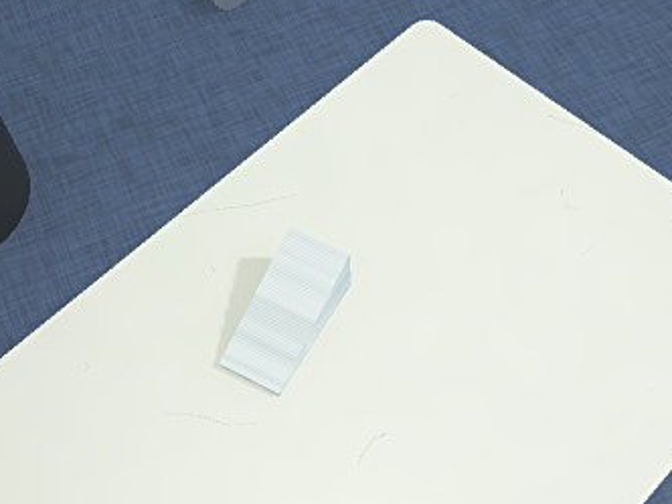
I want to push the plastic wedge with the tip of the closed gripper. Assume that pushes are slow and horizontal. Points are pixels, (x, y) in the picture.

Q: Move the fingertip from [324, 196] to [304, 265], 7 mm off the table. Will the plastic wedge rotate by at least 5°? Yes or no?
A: No
